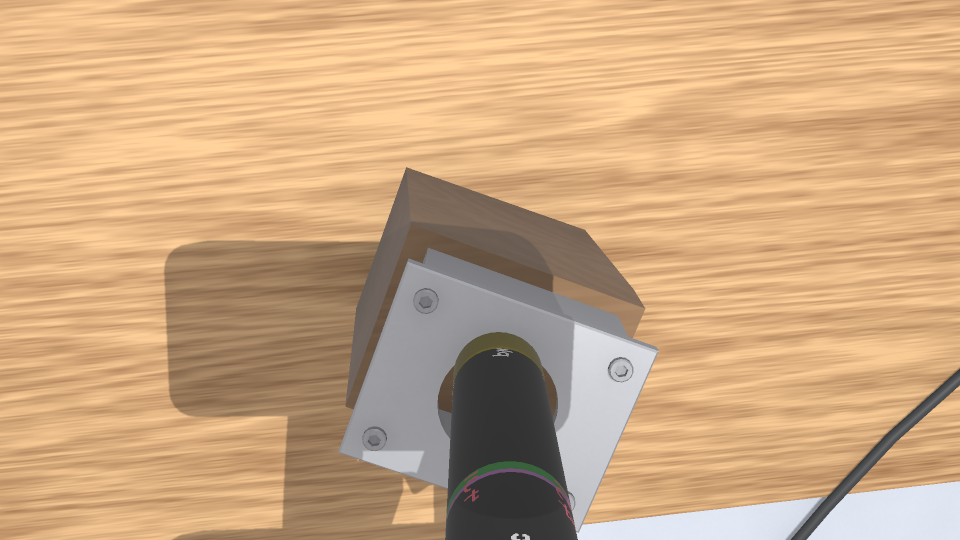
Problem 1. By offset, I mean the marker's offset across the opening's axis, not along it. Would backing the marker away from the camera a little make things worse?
No
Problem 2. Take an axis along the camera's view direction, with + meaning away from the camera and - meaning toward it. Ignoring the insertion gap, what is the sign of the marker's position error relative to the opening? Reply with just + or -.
-
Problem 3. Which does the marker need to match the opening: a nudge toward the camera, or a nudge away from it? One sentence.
It needs a nudge away from the camera.
